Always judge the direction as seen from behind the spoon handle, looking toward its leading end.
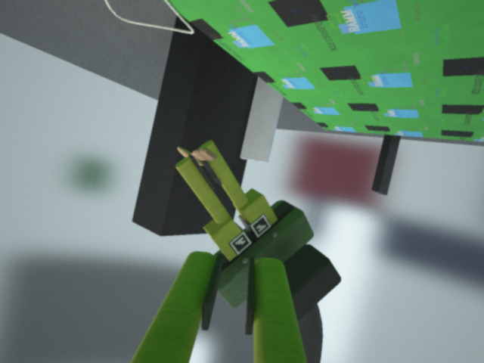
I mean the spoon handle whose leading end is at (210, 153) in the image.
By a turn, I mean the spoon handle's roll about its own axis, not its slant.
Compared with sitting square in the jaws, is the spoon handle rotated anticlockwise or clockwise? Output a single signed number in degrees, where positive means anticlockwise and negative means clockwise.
-19

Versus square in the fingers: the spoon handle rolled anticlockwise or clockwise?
Clockwise
